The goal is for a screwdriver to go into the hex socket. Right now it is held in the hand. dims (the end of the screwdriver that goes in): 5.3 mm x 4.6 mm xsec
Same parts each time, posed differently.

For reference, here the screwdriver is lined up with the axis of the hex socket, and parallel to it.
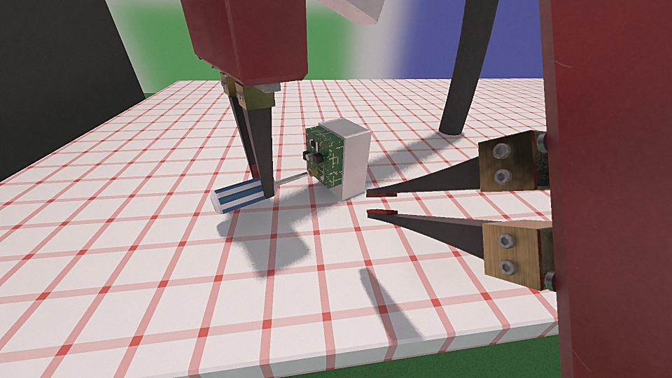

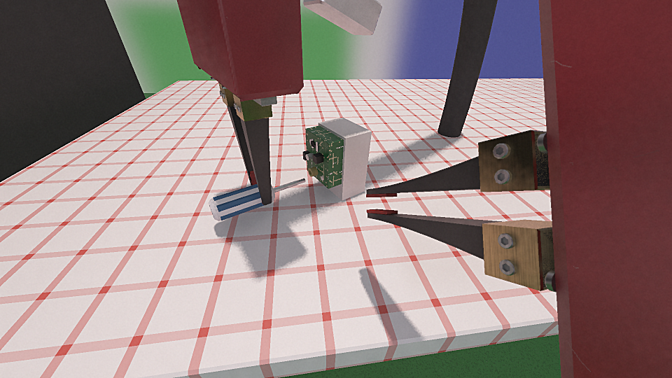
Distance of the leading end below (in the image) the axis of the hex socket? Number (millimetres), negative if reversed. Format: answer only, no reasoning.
6.0

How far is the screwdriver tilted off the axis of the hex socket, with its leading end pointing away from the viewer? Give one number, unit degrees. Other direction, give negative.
-0.1
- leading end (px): (304, 180)

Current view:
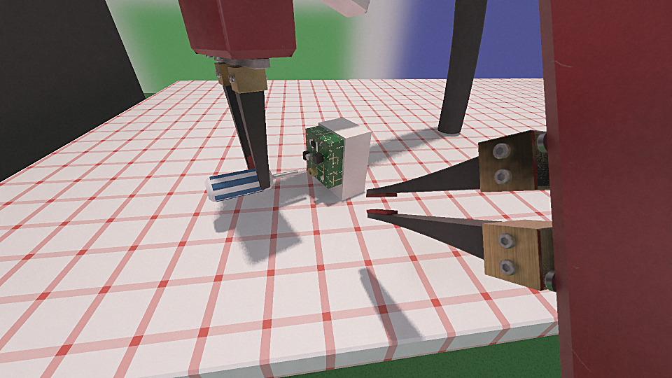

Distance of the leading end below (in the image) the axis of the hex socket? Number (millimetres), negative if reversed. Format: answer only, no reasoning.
-4.0

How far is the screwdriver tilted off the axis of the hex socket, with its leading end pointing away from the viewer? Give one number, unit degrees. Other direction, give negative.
-2.6
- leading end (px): (305, 170)

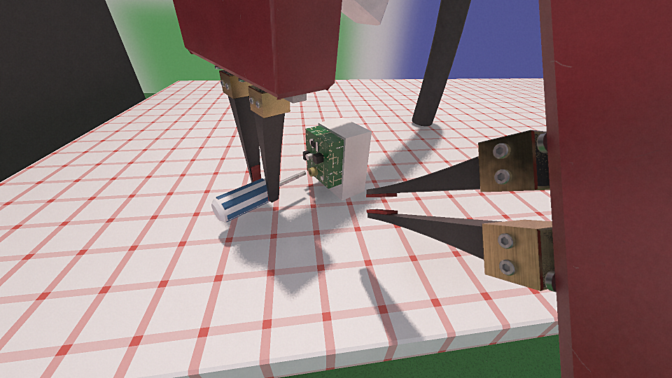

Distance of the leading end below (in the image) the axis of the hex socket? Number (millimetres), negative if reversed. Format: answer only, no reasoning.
-1.7

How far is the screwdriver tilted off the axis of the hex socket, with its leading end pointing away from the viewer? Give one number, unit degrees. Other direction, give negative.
8.0
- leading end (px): (305, 172)

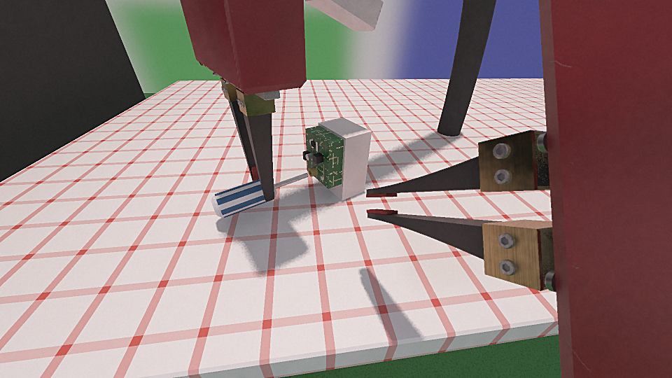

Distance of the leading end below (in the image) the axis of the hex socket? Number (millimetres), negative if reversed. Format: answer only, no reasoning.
1.3

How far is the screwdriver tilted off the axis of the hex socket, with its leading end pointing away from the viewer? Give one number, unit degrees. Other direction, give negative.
-7.0
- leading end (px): (307, 174)

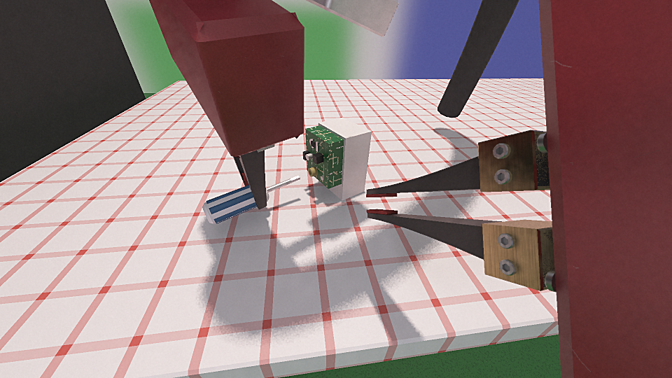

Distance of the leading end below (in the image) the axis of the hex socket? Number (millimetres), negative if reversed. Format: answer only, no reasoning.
1.3

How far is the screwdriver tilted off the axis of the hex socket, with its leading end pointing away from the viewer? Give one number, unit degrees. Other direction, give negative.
-4.2
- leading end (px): (299, 177)

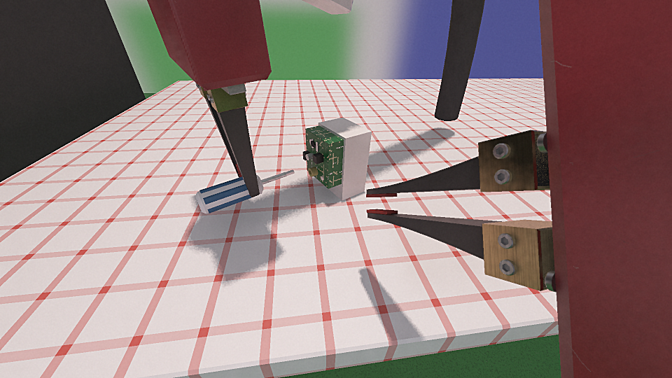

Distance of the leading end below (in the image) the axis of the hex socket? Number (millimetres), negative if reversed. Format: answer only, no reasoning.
-7.1

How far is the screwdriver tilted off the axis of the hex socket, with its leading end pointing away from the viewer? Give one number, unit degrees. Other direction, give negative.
0.1
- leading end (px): (293, 171)

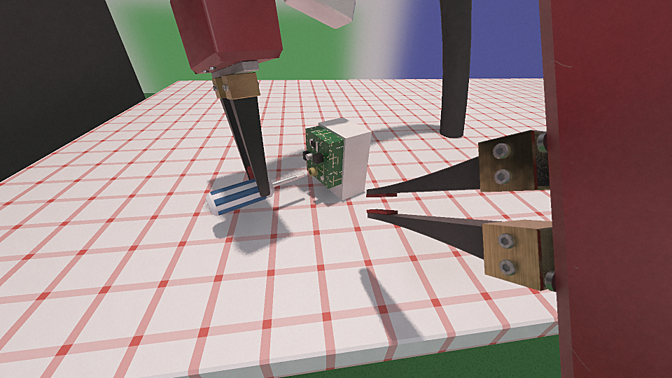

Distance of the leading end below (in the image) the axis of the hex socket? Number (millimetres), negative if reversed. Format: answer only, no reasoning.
-0.1

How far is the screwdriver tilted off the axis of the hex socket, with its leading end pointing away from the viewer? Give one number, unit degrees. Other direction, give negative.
0.0
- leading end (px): (304, 174)
